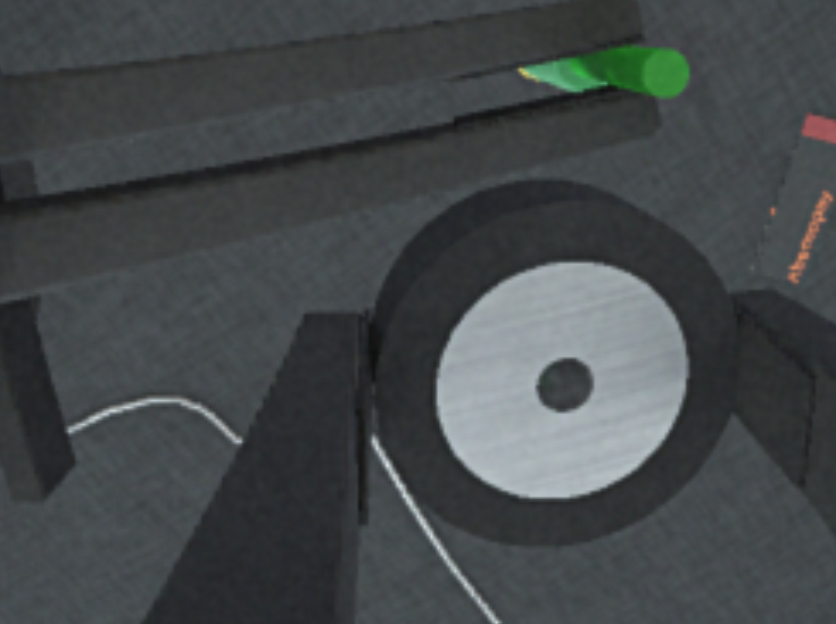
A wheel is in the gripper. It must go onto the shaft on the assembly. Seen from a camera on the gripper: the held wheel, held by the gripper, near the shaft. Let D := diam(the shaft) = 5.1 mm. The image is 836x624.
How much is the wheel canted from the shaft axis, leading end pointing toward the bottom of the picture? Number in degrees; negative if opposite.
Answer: 0
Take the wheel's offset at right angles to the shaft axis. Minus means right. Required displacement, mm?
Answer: -14 mm
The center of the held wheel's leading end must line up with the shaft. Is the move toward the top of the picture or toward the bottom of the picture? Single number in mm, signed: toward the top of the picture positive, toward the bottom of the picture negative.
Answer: 28
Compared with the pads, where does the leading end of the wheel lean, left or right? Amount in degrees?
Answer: left, 3°
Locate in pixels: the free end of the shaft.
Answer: (666, 73)
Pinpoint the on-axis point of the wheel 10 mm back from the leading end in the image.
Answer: (555, 370)
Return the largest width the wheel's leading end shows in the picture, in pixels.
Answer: 328 px
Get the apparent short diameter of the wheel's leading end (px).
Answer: 297 px
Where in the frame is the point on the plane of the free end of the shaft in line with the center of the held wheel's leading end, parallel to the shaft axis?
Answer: (533, 335)
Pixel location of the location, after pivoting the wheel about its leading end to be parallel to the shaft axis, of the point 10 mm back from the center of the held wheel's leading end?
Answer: (549, 370)
